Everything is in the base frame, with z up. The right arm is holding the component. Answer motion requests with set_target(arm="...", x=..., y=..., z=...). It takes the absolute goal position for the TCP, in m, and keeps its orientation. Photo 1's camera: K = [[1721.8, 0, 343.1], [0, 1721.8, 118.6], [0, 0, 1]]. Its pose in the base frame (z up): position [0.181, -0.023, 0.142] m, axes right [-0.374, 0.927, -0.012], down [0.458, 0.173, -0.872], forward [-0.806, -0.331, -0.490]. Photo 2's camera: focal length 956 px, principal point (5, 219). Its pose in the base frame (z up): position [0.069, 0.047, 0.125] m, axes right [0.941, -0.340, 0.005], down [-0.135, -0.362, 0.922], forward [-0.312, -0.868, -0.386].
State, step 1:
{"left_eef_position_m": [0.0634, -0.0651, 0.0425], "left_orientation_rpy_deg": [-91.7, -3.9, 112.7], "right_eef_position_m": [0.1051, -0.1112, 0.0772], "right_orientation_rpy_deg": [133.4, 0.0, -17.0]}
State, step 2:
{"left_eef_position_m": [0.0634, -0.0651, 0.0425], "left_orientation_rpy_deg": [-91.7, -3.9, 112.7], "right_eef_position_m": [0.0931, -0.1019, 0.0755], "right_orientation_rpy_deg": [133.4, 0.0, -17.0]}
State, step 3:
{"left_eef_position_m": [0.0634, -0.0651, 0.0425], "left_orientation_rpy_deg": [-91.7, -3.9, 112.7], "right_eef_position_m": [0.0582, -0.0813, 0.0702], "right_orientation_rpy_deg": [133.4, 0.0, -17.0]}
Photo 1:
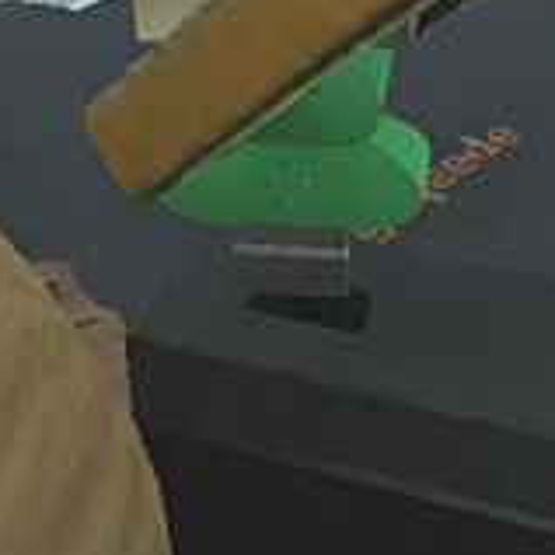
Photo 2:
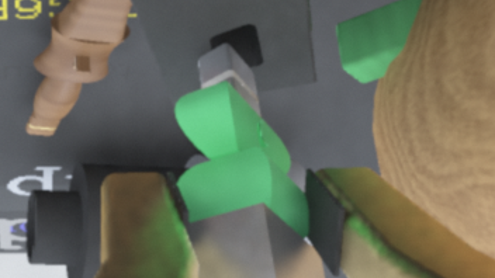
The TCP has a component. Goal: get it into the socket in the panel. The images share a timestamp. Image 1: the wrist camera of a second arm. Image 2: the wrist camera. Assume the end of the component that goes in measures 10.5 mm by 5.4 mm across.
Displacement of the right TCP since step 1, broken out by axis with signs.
[-0.0469, 0.0299, -0.0070]
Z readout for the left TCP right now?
0.0425 m
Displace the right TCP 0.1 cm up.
set_target(arm="right", x=0.0582, y=-0.0813, z=0.0712)
